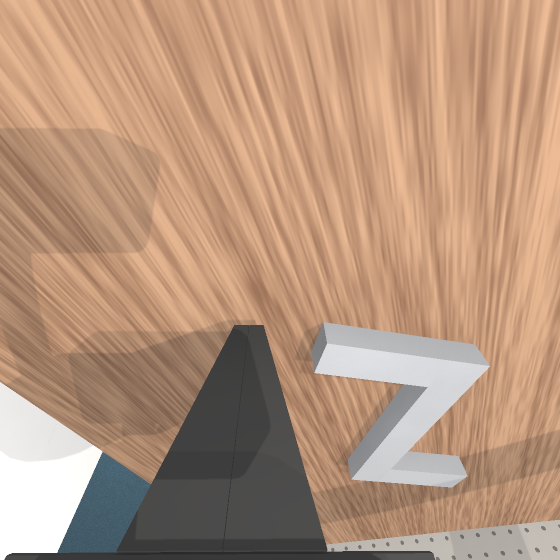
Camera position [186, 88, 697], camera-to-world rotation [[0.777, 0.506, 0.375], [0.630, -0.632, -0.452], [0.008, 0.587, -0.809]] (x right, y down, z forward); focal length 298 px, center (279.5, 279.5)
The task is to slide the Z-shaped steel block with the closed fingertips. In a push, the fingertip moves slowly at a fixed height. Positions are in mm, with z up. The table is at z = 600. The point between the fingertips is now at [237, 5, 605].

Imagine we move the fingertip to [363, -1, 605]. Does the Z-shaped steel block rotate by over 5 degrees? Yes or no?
No

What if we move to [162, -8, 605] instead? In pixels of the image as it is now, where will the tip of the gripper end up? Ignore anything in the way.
[62, 264]
